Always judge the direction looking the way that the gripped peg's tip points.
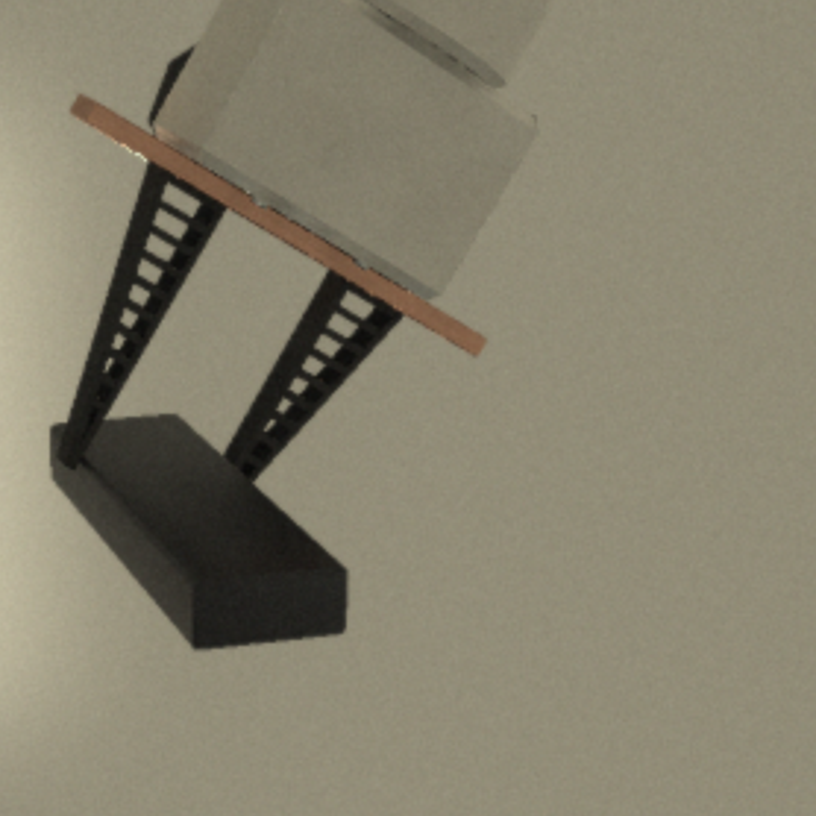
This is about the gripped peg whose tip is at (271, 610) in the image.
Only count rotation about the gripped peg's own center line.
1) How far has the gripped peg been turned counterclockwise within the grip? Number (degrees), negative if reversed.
-32.0

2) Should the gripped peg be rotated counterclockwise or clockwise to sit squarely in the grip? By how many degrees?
counterclockwise, 32.0 degrees
